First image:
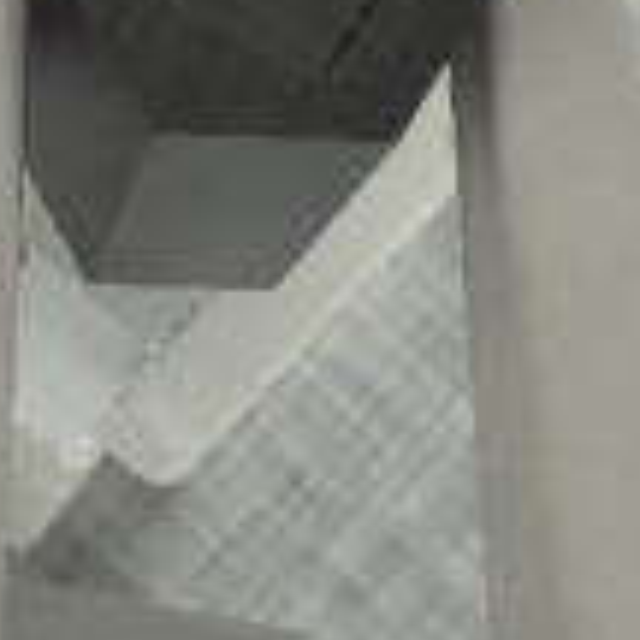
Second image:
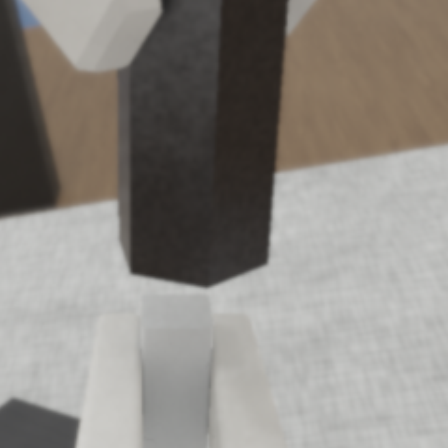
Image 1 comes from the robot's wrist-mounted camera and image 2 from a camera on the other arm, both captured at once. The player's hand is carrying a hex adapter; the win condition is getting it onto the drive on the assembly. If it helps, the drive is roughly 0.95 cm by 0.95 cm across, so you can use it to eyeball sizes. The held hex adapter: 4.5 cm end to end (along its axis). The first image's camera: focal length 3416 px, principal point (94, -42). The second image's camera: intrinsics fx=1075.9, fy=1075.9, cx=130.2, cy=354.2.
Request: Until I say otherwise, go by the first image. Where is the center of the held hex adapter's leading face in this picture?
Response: (183, 128)

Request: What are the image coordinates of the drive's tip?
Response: (141, 233)

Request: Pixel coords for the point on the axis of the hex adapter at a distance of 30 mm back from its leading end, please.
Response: (241, 10)

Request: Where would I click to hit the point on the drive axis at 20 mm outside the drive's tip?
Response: (171, 174)

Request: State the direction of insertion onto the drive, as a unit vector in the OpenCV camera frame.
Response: [-0.06, 0.23, 0.97]

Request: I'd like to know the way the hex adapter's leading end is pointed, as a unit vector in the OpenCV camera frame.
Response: [-0.06, 0.23, 0.97]

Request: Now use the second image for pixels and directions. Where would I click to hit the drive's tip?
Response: (176, 310)

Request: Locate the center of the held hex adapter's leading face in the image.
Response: (191, 253)

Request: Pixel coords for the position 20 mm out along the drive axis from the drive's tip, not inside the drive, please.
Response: (180, 172)

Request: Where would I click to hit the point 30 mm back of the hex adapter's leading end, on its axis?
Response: (199, 13)

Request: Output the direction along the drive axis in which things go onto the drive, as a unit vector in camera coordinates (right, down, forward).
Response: [0.00, 0.85, 0.53]

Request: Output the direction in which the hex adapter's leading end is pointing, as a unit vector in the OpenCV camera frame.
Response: [0.00, 0.85, 0.53]

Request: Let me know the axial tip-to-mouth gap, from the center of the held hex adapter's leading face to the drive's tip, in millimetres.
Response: 11 mm

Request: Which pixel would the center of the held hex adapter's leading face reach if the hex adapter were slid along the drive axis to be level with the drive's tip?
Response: (189, 325)

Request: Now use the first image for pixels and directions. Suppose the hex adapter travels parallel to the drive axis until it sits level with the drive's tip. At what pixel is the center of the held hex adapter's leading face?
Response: (167, 162)

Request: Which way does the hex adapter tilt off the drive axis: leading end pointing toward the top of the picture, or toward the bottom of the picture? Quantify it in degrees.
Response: 0.0°

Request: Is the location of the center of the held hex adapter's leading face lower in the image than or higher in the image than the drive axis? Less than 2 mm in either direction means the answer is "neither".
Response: higher

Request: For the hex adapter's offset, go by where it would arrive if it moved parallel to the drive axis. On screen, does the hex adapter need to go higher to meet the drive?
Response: No

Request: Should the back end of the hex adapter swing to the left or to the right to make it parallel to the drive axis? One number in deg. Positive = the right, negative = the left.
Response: 0.0

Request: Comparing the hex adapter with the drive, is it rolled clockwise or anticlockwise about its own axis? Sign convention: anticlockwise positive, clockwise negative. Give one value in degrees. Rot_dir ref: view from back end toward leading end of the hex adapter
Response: 8.6

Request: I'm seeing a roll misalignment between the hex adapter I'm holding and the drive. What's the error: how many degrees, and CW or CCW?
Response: 8.6° CCW

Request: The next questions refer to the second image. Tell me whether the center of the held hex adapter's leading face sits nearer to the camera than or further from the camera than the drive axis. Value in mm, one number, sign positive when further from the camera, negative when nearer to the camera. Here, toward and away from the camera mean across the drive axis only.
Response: -4

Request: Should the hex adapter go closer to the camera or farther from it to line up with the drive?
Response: Farther
